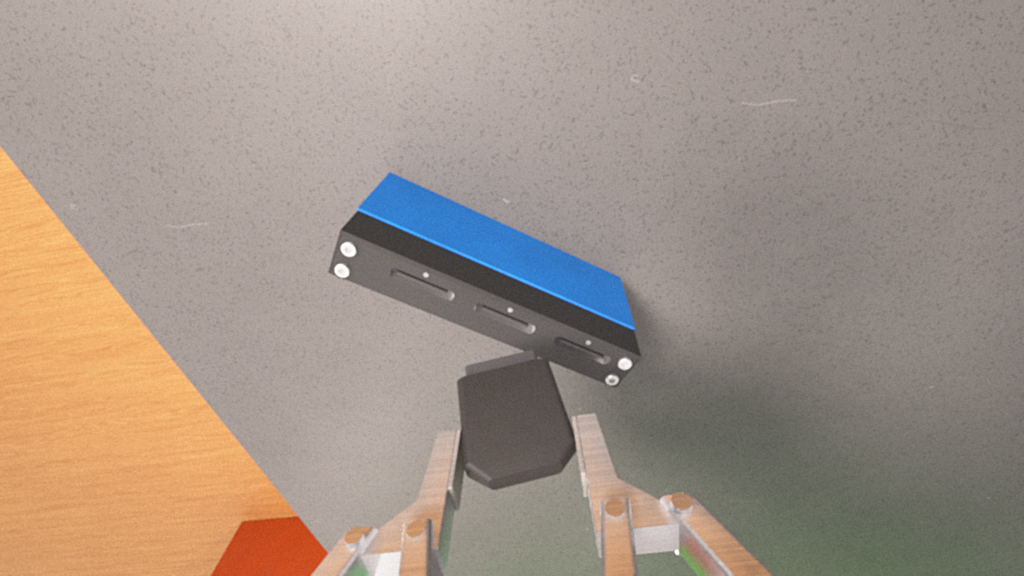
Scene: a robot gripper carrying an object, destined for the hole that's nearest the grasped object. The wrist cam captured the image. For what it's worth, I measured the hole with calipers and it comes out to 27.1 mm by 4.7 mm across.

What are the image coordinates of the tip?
[500, 361]

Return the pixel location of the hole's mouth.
[505, 318]

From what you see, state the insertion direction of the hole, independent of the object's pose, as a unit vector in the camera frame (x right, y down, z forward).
[0.05, -0.53, 0.84]

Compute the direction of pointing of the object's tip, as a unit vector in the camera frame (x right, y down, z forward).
[-0.17, -0.53, 0.83]

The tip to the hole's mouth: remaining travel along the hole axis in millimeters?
26.3 mm

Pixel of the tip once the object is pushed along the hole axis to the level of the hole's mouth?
[505, 318]

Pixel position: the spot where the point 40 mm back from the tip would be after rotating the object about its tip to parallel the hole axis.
[490, 452]

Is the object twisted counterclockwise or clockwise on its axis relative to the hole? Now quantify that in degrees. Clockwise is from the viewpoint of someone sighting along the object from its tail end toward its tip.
Counterclockwise, 34°

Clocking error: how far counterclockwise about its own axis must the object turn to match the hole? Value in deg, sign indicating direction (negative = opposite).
-34

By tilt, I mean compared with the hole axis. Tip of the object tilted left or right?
Left

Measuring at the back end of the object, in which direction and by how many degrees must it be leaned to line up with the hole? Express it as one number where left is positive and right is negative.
+13°

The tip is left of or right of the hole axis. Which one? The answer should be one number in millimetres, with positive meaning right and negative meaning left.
0.2

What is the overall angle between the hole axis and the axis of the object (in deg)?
13°
